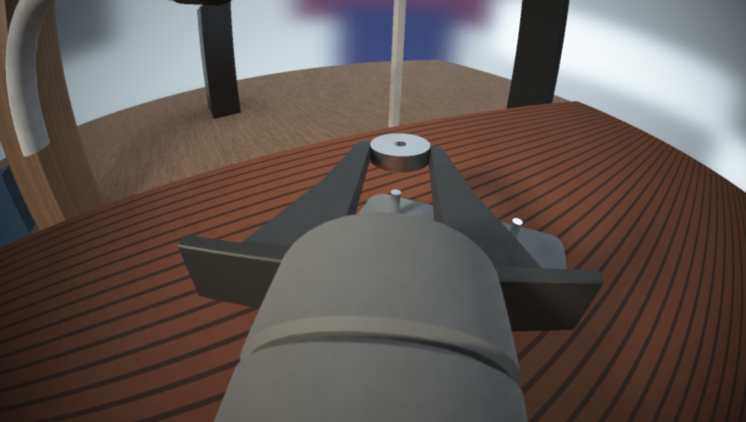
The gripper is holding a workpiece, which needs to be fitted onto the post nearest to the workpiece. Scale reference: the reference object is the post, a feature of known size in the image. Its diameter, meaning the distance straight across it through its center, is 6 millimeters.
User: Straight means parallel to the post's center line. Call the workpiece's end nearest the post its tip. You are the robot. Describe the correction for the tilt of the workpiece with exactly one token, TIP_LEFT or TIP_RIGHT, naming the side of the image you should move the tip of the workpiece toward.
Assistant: TIP_LEFT
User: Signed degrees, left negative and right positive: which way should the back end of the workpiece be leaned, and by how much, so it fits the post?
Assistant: +3°
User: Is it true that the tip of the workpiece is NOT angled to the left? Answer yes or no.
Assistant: yes
